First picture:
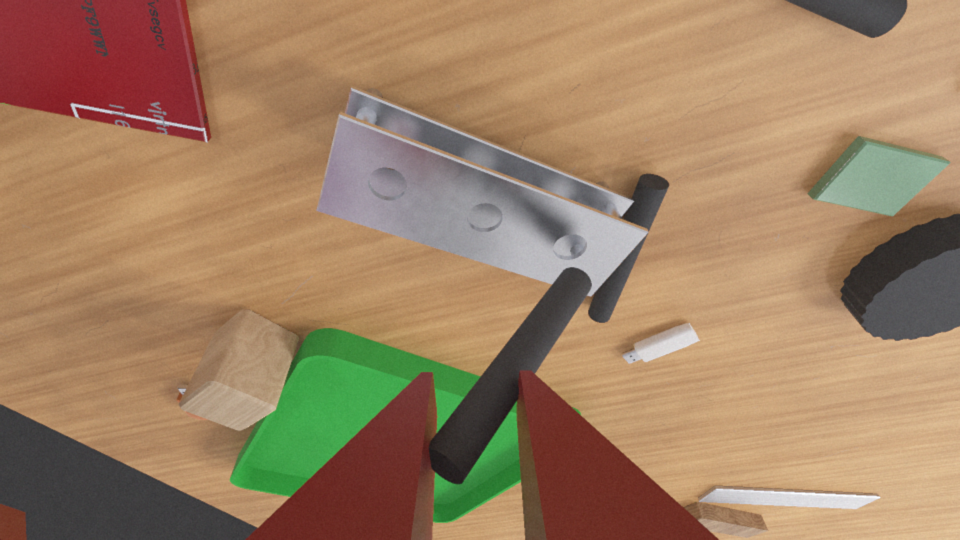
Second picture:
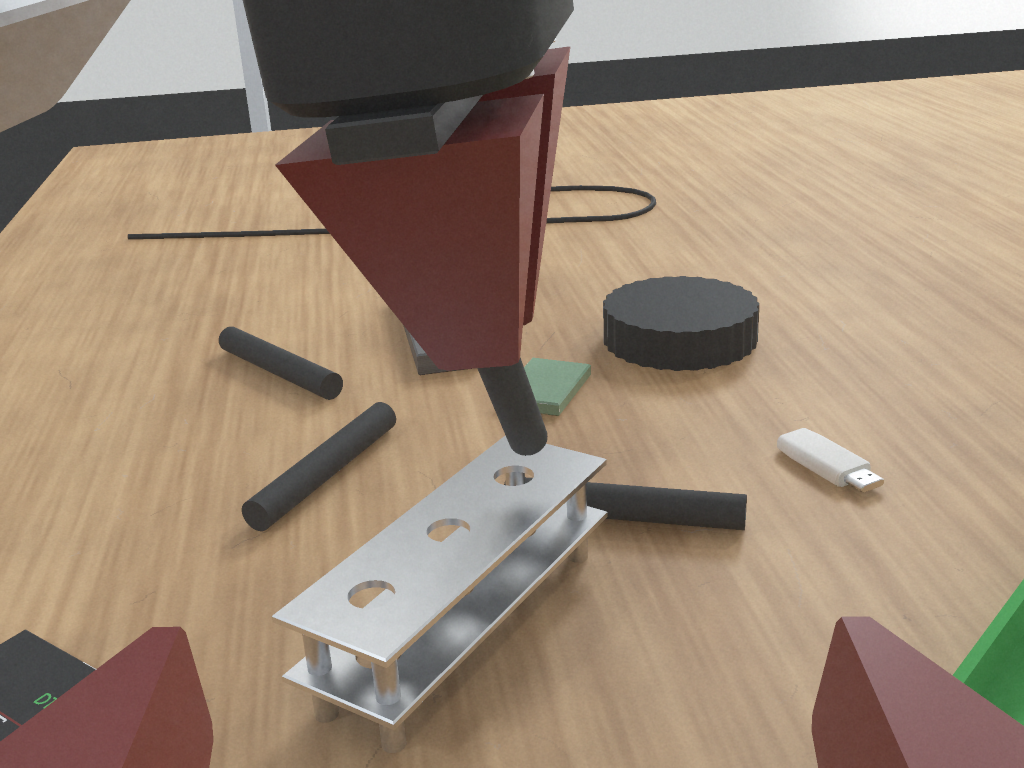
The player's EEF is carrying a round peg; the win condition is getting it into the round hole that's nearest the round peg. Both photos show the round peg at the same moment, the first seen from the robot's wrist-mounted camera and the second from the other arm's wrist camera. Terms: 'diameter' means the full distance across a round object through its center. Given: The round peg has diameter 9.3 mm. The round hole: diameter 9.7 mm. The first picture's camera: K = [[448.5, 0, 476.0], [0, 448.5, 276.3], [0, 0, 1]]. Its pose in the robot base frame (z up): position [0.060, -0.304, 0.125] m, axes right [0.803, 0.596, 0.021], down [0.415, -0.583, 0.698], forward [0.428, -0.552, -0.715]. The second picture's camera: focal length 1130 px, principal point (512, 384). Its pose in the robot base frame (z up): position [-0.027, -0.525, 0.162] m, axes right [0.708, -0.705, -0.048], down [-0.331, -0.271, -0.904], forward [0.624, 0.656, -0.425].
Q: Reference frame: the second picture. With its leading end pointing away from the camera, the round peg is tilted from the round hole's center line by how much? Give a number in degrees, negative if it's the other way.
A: 32.5
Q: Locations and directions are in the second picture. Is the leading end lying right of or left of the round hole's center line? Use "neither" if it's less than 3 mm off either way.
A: right
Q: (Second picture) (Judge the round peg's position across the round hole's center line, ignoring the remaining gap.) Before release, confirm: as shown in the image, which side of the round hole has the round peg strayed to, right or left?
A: Right
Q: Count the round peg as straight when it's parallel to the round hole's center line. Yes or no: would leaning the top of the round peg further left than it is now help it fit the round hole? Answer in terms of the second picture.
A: no
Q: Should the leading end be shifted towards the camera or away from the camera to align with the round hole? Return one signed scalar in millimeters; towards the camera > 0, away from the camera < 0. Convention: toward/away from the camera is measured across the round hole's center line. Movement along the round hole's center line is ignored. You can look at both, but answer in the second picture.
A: -0.2
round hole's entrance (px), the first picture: (570, 247)
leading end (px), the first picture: (575, 281)
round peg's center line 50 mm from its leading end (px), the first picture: (481, 413)
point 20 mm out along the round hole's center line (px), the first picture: (583, 298)
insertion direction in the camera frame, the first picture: [-0.02, -0.70, 0.72]
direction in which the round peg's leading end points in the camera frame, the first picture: [0.53, -0.53, 0.66]
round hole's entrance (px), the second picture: (513, 475)
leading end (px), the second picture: (528, 438)
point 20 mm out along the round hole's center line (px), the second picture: (509, 400)
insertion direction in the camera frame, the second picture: [0.05, 0.90, 0.43]
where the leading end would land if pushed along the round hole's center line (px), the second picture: (529, 475)
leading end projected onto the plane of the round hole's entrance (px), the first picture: (569, 257)
